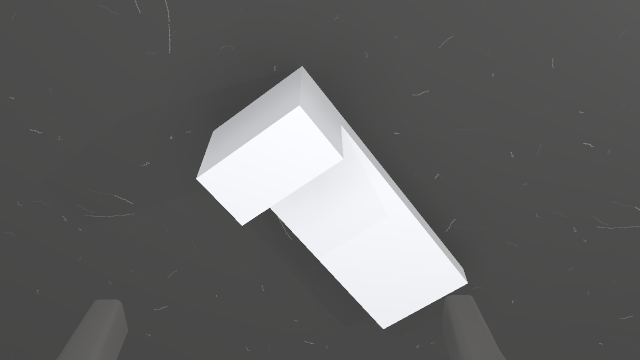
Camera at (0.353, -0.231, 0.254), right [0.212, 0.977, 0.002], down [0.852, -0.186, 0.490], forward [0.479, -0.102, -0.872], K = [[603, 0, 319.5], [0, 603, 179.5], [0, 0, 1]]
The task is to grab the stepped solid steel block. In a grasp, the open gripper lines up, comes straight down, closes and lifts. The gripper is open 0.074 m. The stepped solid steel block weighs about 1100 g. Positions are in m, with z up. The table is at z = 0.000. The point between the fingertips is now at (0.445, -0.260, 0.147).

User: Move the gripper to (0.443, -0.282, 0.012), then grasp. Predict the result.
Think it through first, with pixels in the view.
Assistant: Open fingertips: (162, 105) and (333, 103)
Their height above the table: 0.012 m
Way in: clear.
The fingers overlap it by 0.033 m from their tips.
They meet a corner or a slope.
That's too steep for friction to hold.
Answer: It slips out as the fingers close.
